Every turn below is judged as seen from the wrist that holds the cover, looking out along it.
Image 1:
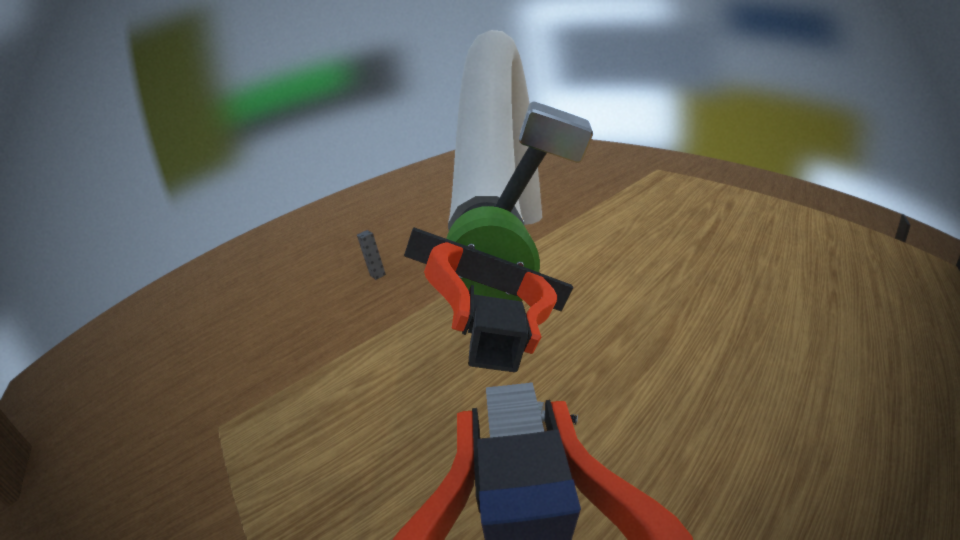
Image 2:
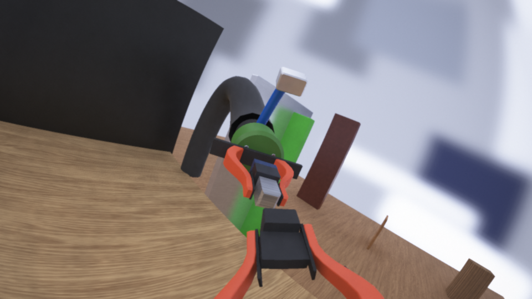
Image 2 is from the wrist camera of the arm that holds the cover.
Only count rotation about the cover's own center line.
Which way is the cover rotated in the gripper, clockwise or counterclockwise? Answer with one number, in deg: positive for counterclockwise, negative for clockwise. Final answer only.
-12
